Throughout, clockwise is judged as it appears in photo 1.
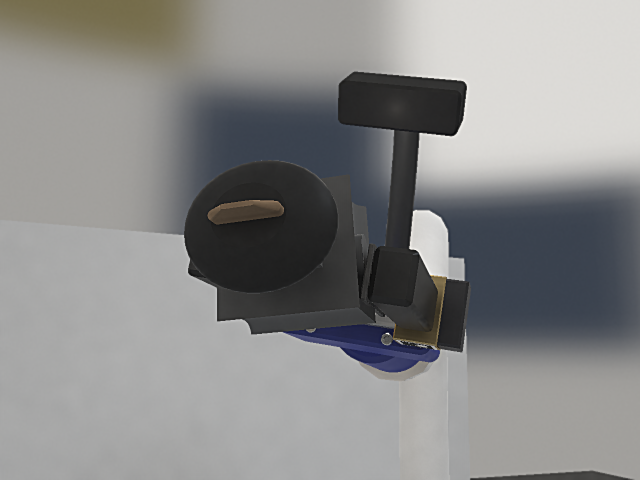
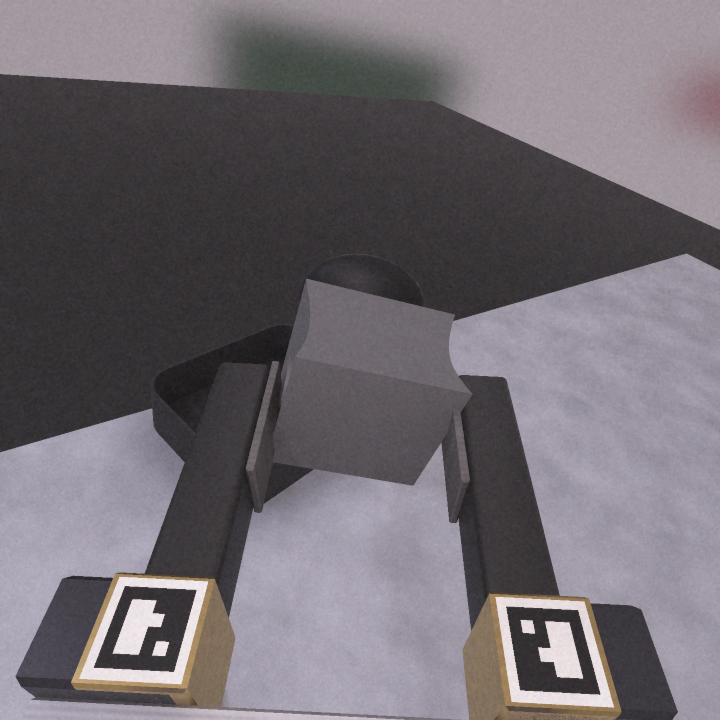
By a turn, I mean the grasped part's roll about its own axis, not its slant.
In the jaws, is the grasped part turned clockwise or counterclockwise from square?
counterclockwise

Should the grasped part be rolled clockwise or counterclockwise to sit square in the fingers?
clockwise
